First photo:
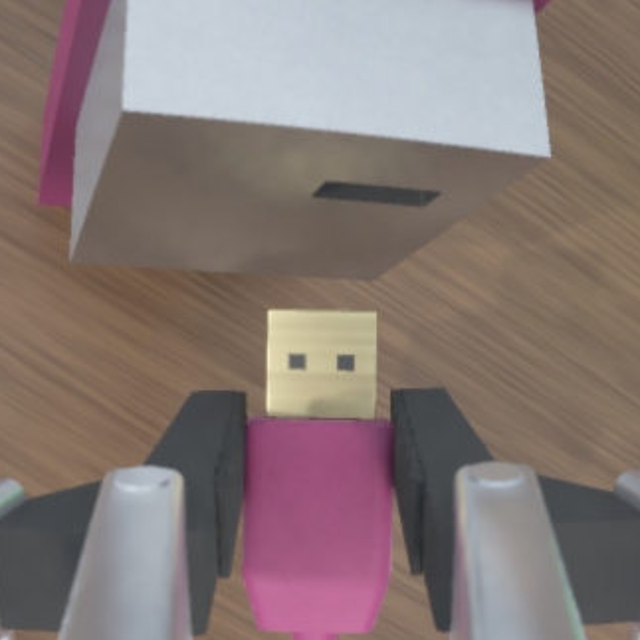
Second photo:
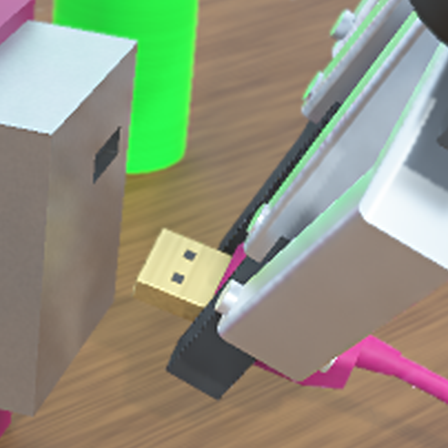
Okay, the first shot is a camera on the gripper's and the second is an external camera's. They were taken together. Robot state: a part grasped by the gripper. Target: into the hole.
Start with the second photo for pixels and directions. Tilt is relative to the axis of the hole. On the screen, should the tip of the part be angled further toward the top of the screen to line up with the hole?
No

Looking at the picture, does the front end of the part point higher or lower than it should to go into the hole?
higher

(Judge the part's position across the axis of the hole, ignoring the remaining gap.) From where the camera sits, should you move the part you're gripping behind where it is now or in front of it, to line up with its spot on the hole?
In front

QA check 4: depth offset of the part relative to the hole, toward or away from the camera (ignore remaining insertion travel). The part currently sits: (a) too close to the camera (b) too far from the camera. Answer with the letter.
b

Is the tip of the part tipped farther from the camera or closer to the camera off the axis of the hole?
closer

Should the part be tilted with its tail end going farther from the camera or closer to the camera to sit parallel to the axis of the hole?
closer

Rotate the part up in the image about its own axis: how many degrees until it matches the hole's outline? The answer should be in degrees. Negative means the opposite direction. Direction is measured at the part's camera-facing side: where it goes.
19

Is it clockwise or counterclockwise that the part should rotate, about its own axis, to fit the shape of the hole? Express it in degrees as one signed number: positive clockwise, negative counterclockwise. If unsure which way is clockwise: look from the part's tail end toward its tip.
19
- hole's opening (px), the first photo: [376, 194]
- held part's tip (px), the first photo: [322, 310]
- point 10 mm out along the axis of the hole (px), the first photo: [381, 291]
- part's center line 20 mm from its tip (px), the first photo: [318, 490]
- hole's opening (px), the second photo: [106, 154]
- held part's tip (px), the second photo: [147, 262]
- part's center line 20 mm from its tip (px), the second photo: [266, 311]
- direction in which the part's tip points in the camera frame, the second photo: [-0.92, -0.39, 0.09]
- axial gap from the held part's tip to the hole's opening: 8 mm
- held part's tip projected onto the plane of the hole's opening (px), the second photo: [97, 251]
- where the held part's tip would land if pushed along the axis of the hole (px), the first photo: [320, 241]

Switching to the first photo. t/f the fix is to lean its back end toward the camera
true

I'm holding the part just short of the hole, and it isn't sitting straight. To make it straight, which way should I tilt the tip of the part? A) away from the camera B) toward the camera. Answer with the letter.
A
